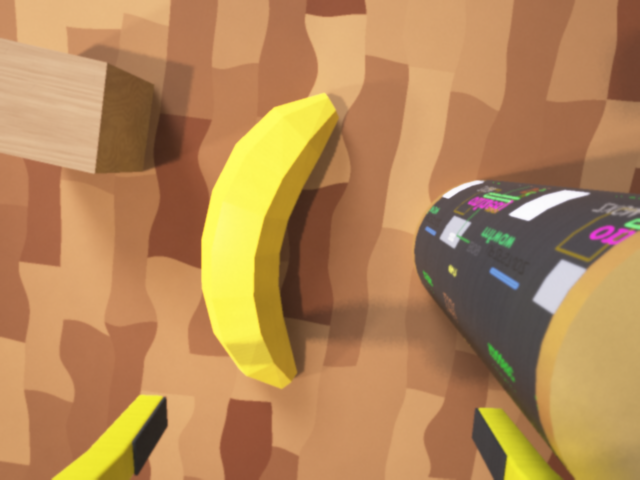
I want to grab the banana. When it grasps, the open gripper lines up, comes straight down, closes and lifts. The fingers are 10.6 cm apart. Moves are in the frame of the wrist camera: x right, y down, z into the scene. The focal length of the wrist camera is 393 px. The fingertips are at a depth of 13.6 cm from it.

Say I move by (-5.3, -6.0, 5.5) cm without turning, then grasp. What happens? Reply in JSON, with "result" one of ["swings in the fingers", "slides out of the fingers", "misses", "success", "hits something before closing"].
{"result": "success"}

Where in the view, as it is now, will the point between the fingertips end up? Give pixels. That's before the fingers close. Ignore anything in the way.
(211, 243)

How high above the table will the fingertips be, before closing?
0.3 cm

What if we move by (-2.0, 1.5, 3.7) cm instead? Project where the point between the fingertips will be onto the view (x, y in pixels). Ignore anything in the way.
(274, 413)

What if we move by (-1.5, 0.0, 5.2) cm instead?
(288, 368)

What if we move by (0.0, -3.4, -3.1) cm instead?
(319, 343)
